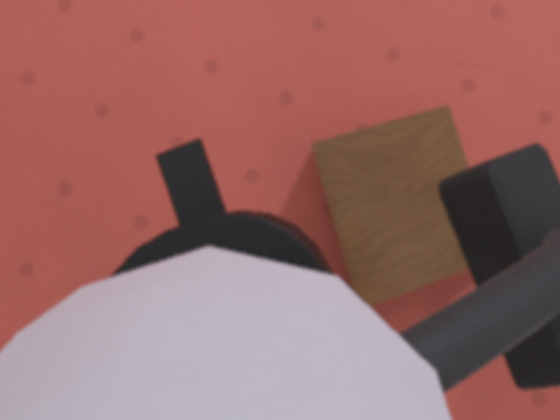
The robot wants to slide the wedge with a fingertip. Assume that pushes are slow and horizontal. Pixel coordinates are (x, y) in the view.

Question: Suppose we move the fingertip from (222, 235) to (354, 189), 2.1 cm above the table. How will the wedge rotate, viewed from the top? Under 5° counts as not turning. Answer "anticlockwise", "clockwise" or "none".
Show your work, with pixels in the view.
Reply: In the view, it goes mostly right.
The center of mass is at (386, 207).
The push's line passes above the center of mass.
Pushing right, above the center of mass, turns it clockwise.
Answer: clockwise
